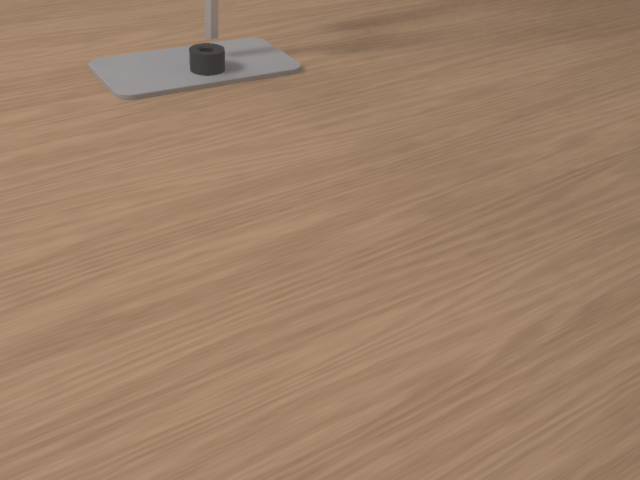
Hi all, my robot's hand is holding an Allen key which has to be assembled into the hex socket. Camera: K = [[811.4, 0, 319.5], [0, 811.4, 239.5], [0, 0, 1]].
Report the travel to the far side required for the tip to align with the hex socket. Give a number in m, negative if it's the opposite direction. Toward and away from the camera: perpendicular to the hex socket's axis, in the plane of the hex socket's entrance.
-0.0136

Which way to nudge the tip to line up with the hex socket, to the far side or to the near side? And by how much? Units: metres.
0.0136 m to the near side

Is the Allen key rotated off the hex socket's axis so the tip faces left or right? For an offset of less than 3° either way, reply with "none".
none

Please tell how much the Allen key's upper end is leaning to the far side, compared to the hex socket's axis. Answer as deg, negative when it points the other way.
-1
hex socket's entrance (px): (206, 48)
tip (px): (211, 36)
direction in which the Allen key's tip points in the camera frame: [-0.07, 0.84, 0.54]
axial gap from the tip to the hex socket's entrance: 0.0002 m
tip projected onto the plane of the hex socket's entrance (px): (211, 37)
